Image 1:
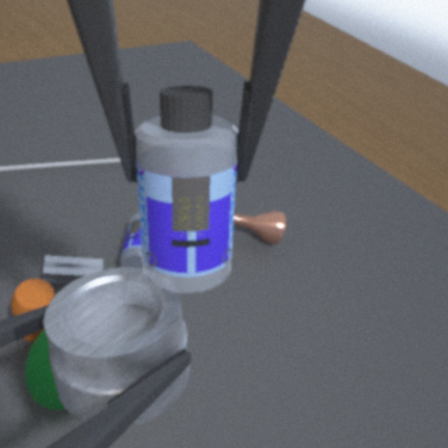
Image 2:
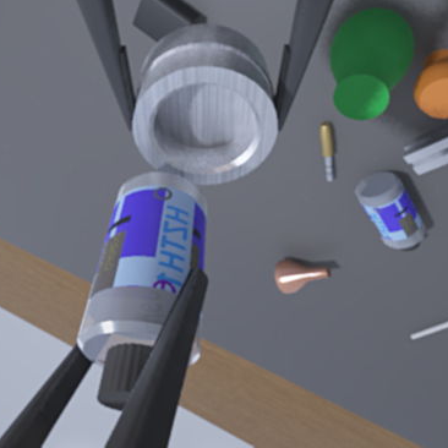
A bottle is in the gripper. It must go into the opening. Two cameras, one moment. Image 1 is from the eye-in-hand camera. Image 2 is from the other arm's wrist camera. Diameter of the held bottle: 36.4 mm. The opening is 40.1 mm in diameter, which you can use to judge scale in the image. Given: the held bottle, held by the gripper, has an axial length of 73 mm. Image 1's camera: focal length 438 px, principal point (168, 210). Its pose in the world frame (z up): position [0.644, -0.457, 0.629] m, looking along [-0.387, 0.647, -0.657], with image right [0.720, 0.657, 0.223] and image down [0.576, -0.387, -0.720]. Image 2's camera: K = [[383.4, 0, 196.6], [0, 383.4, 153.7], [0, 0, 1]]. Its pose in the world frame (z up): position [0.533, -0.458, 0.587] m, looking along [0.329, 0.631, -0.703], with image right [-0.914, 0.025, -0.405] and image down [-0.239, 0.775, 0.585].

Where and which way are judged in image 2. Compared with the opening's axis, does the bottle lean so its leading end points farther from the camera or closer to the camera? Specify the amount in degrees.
closer, 2.3 degrees
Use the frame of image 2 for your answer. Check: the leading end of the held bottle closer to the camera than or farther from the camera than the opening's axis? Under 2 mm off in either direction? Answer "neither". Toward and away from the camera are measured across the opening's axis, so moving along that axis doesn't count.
farther
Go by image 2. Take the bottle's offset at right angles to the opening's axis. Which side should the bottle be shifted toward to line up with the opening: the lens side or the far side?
the lens side
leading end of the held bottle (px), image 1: (186, 269)
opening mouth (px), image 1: (113, 306)
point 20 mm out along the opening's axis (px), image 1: (106, 265)
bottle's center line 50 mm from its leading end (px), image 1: (186, 155)
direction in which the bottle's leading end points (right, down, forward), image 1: [0.02, 0.89, 0.46]
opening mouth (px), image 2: (204, 132)
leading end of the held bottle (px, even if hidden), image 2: (163, 200)
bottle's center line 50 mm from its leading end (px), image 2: (143, 318)
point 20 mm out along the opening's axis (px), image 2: (204, 166)
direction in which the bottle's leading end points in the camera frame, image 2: [0.06, -0.66, 0.75]
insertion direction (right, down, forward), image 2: [0.01, -0.63, 0.78]
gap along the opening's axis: 10 mm
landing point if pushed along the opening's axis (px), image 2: (165, 183)
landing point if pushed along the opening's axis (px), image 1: (187, 288)
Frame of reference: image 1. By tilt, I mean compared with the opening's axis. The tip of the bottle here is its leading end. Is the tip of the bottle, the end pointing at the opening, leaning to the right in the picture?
No
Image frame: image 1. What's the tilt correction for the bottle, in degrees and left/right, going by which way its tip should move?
3.2° right
